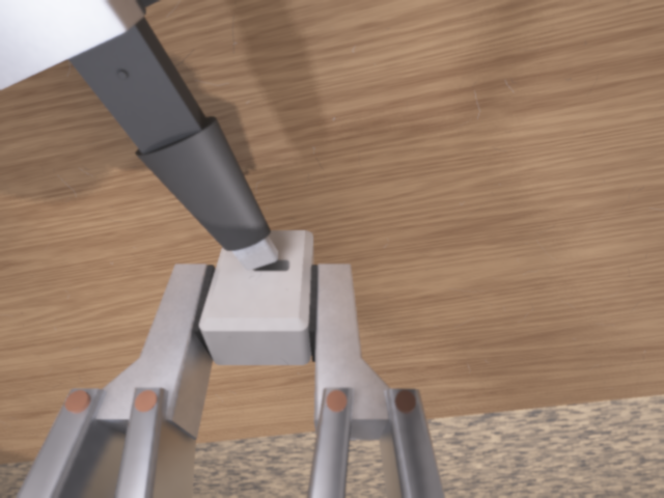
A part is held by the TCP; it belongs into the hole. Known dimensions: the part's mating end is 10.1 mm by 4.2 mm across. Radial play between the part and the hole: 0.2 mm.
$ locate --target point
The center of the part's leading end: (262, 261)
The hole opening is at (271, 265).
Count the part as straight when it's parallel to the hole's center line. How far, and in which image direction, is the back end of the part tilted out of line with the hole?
19° to the left
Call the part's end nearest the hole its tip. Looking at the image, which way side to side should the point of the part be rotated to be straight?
Left
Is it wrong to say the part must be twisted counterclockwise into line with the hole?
Yes
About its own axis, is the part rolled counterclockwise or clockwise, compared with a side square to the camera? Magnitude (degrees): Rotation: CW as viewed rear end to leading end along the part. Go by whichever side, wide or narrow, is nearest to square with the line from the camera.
25° clockwise
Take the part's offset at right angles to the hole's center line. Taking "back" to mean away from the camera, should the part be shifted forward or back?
forward
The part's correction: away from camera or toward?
Toward the camera.
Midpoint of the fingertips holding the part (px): (102, 30)
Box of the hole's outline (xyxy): [252, 259, 290, 271]
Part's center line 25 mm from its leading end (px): (214, 191)
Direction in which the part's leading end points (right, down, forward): [0.34, 0.67, 0.66]
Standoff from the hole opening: 1.8 mm
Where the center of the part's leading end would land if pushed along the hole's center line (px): (263, 265)
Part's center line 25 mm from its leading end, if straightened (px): (248, 186)
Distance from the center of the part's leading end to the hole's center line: 2.4 mm
